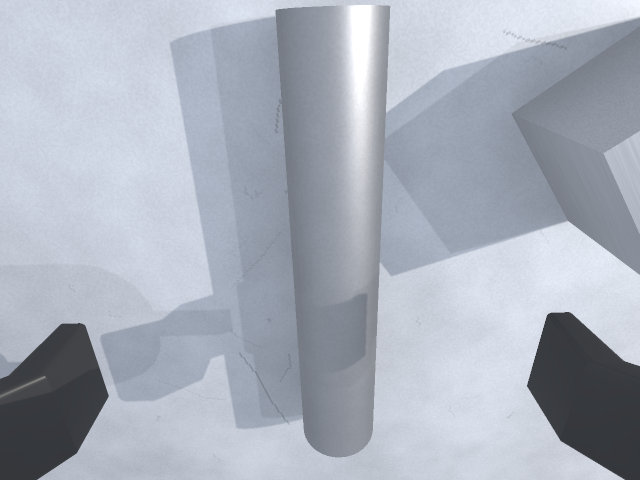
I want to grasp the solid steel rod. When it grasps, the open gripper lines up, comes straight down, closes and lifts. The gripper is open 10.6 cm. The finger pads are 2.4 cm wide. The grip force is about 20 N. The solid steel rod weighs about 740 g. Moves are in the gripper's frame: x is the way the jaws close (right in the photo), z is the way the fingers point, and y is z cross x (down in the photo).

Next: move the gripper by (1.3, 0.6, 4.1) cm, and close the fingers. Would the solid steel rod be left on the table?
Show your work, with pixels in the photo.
Open fingertips: (198, 290) and (514, 283)
Their height above the table: 1.5 cm
Way in: clear.
The fingers overlap it by 1.3 cm from their tips.
Width at the pads: 2.7 cm
Once gripped, the pads press on it head-on.
Weight: about 740 g
Center of mass: (335, 268), 0.7 cm horizontally from the middle of where it's gripped
The pads can hold that.
Answer: No.

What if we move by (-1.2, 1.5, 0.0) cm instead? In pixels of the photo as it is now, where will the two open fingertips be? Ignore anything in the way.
(64, 409) and (475, 399)
